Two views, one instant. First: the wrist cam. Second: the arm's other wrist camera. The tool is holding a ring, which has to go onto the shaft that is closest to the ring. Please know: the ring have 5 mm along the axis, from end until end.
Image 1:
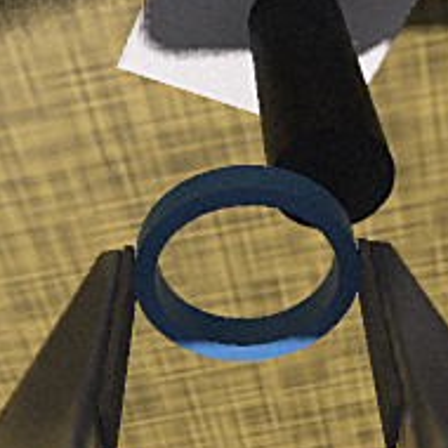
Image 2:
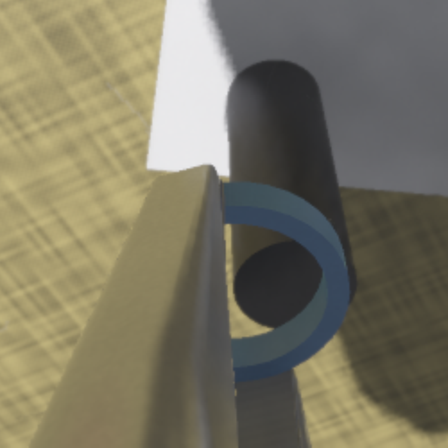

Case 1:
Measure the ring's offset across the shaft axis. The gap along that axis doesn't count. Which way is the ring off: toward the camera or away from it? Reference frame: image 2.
Toward the camera, 12 mm.
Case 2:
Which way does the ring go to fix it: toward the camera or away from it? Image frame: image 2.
Away from the camera, 12 mm.
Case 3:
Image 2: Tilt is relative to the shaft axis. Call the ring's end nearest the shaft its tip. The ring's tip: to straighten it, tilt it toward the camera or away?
Toward, by 2.1°.
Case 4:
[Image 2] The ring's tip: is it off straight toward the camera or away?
Away, by 2.1°.
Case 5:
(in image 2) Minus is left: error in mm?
-9 mm
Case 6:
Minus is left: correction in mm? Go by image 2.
9 mm
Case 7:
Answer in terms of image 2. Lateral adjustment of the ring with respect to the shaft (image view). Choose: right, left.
Right
